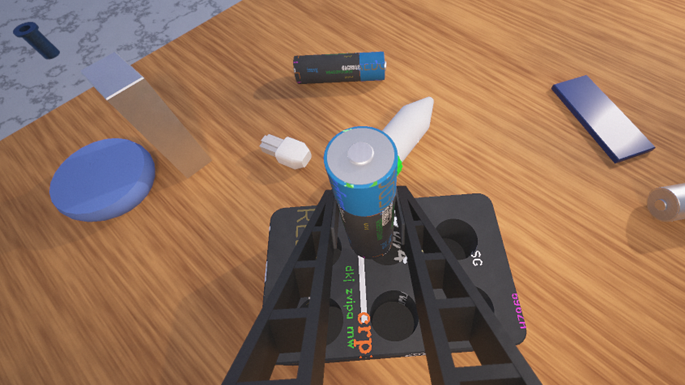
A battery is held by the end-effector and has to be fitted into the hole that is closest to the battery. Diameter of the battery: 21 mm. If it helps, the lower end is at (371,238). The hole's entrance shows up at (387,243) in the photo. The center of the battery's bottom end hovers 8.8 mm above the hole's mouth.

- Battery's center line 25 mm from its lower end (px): (368,217)
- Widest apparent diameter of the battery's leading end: 44 px
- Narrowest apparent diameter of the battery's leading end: 41 px
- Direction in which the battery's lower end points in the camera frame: [0.03, 0.43, 0.90]
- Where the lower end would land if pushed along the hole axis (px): (371,244)
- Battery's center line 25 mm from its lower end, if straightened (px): (368,215)
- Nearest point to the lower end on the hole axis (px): (387,237)

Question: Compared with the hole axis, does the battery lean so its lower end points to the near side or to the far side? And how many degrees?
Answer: 2° to the far side

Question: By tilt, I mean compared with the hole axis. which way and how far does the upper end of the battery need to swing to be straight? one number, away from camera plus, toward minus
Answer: +2°
